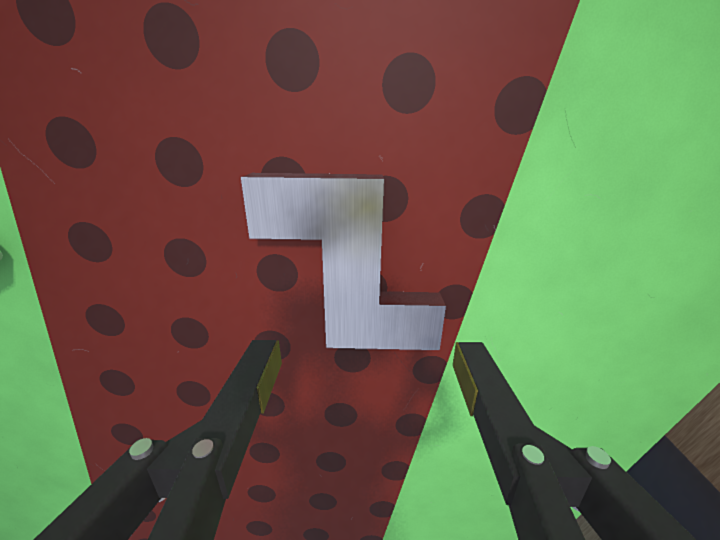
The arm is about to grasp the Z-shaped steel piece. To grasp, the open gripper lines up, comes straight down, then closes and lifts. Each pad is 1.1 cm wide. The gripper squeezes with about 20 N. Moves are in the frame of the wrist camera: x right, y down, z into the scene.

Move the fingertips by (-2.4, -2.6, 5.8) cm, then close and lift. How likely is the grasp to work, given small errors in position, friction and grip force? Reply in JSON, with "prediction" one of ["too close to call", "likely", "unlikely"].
{"prediction": "too close to call"}

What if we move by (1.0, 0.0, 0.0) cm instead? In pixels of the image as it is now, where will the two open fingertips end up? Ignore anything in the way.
(305, 351) and (479, 353)

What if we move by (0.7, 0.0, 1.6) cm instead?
(306, 342) and (459, 344)

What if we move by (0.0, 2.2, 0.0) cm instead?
(280, 410) and (453, 413)
